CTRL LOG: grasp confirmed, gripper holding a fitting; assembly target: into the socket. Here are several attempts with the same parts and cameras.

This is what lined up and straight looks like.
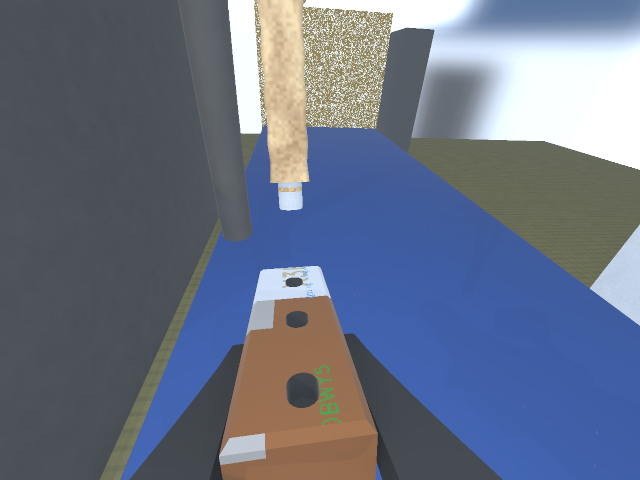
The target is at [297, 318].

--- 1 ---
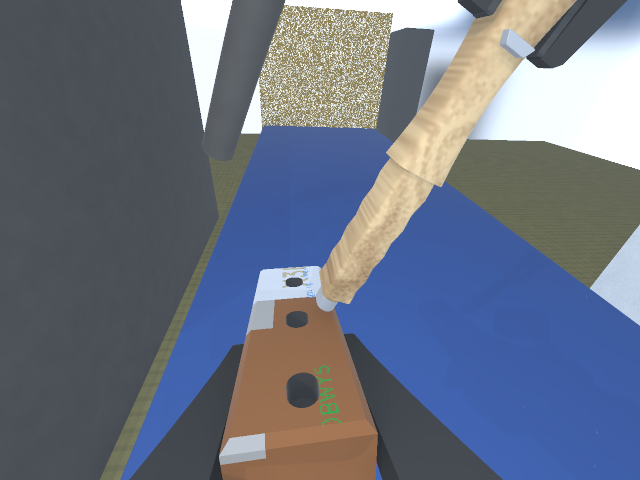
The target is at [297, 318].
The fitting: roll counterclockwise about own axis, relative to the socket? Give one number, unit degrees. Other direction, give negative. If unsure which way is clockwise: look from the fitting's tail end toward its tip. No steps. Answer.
+3
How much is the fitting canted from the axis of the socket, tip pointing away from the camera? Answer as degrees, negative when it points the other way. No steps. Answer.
+16
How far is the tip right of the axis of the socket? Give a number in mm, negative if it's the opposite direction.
+10
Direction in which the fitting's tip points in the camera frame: [-0.44, 0.77, 0.46]

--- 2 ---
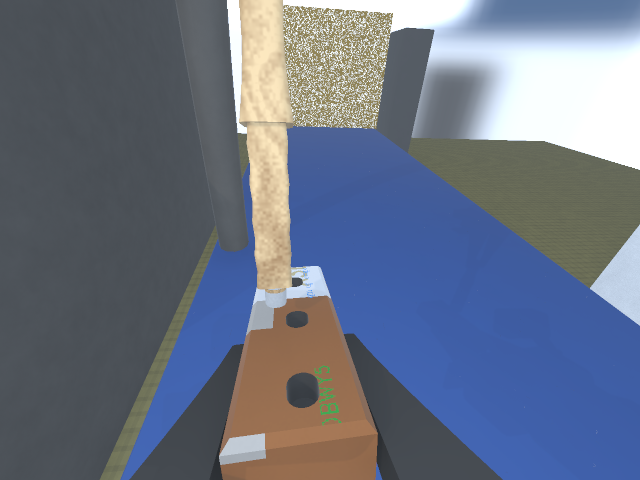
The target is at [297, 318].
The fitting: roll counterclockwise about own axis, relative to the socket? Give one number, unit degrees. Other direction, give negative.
0
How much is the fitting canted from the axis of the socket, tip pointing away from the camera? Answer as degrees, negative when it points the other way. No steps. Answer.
+1
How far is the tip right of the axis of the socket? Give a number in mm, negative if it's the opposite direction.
-6
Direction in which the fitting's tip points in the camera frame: [0.00, 0.96, 0.29]

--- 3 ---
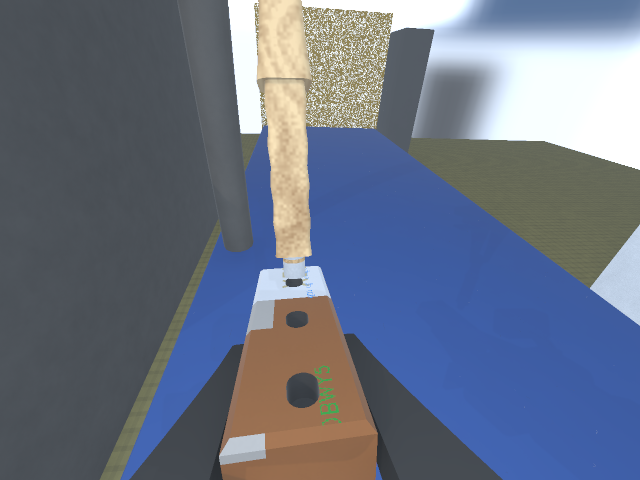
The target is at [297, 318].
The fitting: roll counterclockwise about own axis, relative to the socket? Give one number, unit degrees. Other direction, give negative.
0
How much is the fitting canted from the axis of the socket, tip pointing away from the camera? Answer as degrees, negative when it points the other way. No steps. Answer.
0
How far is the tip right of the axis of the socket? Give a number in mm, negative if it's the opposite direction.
0
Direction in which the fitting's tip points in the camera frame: [0.02, 0.96, 0.28]

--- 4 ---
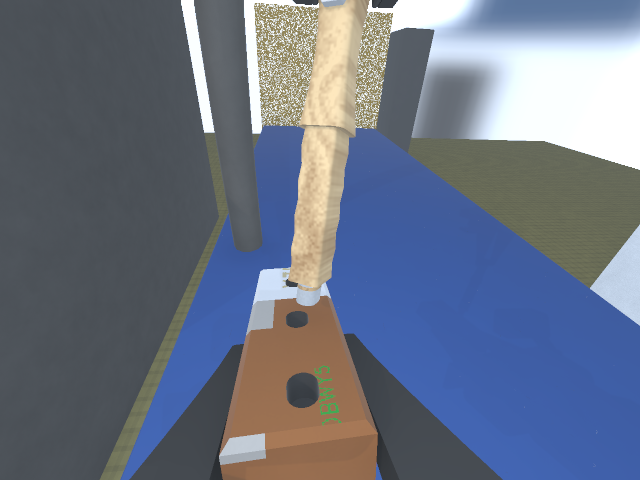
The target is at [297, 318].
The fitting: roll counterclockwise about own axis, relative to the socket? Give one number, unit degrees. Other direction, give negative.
-31
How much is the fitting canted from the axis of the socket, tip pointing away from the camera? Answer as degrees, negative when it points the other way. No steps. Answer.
-3
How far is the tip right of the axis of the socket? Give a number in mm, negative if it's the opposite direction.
+4
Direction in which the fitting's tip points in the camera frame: [-0.12, 0.97, 0.21]

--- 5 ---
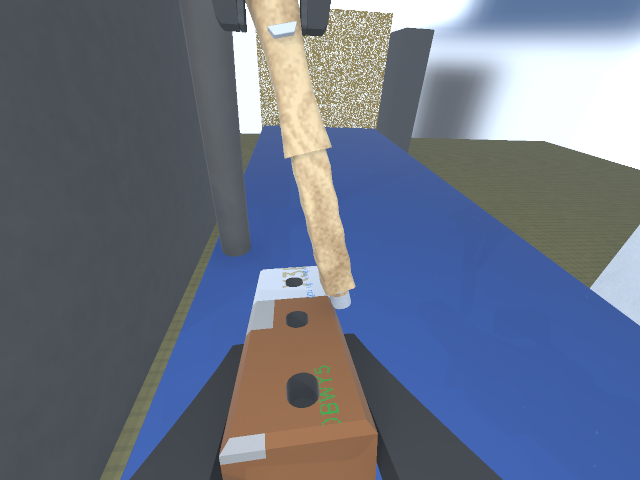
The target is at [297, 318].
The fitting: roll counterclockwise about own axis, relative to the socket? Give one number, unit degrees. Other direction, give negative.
+3
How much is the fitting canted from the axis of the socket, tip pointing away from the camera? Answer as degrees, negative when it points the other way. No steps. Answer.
+1
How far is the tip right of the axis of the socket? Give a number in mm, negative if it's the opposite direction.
+16
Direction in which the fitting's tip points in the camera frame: [0.22, 0.93, 0.30]

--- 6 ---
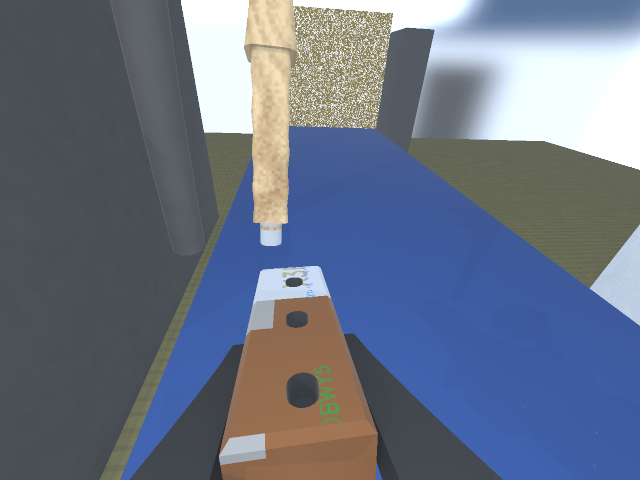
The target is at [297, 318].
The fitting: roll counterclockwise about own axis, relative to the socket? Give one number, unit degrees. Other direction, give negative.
+1
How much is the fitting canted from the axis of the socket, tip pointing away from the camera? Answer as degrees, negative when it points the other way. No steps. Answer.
0
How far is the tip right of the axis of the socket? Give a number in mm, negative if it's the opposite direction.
-7
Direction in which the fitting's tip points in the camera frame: [-0.05, 0.96, 0.26]
